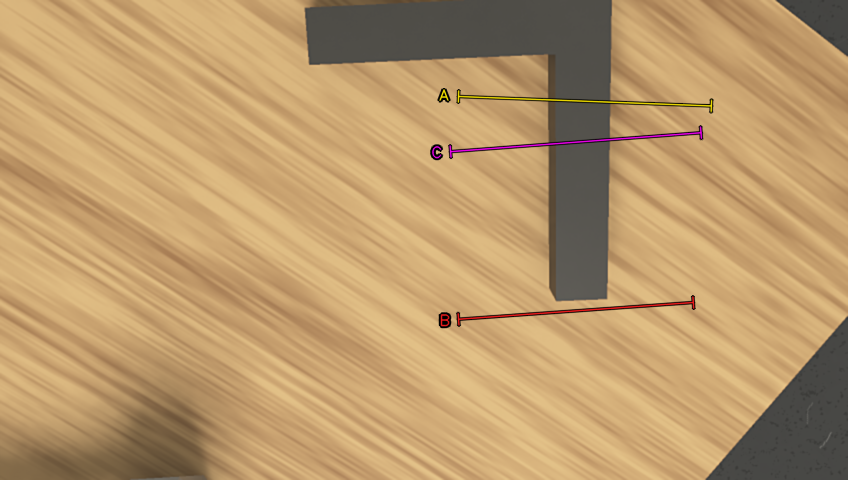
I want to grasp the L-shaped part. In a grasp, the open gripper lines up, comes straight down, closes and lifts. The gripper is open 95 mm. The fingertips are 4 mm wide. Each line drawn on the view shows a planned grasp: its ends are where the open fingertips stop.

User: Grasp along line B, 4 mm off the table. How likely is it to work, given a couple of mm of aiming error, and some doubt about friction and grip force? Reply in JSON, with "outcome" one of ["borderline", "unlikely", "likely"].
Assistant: {"outcome": "unlikely"}
